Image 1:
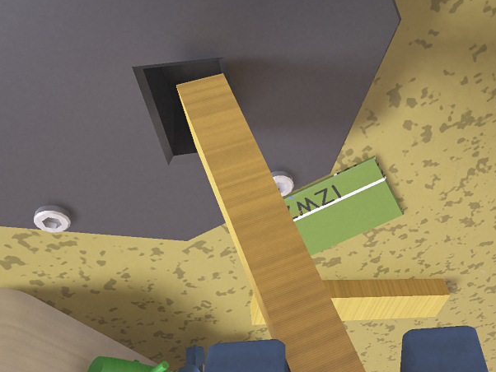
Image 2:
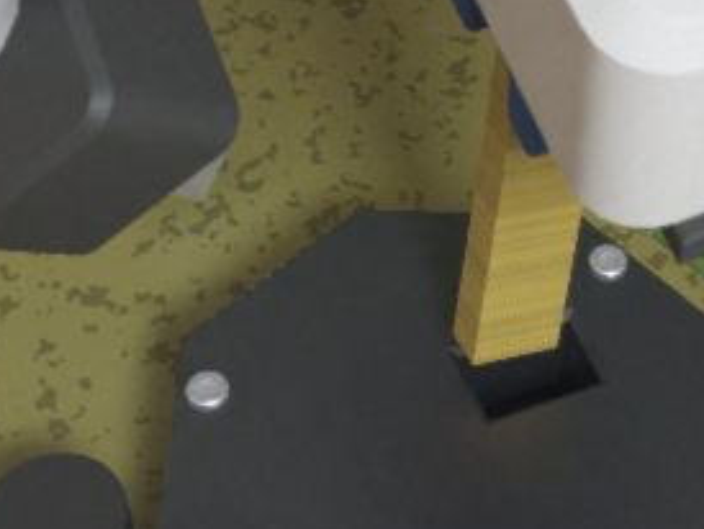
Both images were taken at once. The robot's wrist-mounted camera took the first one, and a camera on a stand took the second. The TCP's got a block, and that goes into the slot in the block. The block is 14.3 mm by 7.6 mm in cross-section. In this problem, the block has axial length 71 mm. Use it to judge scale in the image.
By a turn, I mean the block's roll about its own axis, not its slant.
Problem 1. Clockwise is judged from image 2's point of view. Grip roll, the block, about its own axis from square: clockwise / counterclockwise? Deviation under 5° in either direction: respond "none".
none
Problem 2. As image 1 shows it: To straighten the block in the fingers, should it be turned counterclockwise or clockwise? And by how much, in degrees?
3° counterclockwise
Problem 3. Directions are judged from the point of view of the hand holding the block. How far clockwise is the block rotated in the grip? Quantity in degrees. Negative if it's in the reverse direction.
3
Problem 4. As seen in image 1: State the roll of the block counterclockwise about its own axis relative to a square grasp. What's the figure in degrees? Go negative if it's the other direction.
-3
